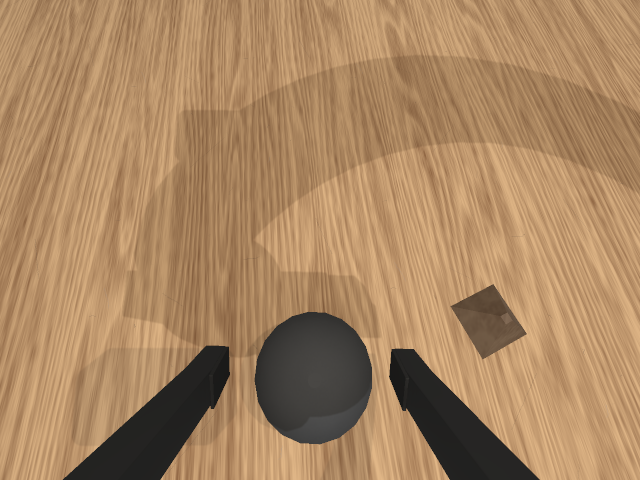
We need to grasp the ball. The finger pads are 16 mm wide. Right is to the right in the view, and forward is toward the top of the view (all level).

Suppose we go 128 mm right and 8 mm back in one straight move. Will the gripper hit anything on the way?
Yes
